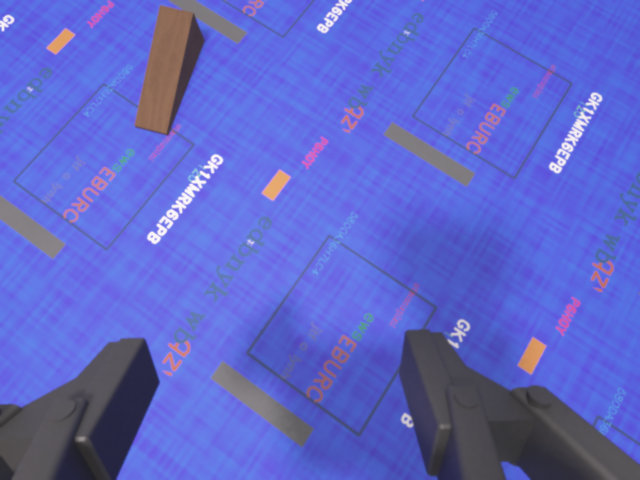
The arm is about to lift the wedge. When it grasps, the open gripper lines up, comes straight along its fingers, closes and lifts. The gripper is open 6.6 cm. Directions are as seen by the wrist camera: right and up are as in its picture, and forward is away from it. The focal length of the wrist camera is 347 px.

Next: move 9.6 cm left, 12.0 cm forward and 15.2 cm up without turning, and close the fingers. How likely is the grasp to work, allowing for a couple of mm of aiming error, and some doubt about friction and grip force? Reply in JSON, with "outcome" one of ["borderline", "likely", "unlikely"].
{"outcome": "unlikely"}

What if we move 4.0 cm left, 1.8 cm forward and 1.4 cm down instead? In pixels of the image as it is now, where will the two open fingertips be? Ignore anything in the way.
(53, 386) and (262, 379)

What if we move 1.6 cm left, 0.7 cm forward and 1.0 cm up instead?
(111, 315) and (341, 308)
